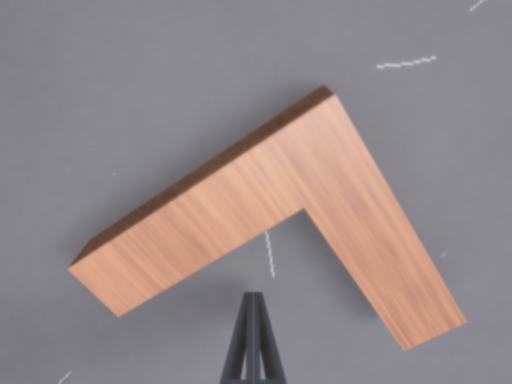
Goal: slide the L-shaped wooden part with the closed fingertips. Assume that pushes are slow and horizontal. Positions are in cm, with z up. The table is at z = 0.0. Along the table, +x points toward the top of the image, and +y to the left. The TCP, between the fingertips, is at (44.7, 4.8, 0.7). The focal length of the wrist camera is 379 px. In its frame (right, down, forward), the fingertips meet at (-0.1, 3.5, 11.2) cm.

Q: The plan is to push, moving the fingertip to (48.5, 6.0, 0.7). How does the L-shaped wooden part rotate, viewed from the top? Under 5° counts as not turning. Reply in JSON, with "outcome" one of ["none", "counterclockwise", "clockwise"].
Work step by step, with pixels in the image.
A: The push goes from (253, 311) to (204, 194).
In the image, it goes mostly up.
The center of mass is at (287, 227).
The push's line passes left of the center of mass.
Pushing up, left of the center of mass, turns it clockwise.
Answer: {"outcome": "clockwise"}

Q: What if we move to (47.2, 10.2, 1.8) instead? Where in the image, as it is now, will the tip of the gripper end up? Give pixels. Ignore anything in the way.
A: (28, 264)

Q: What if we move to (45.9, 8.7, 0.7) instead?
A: (113, 280)

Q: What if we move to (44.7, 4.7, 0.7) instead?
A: (256, 311)

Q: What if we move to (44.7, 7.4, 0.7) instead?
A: (164, 312)
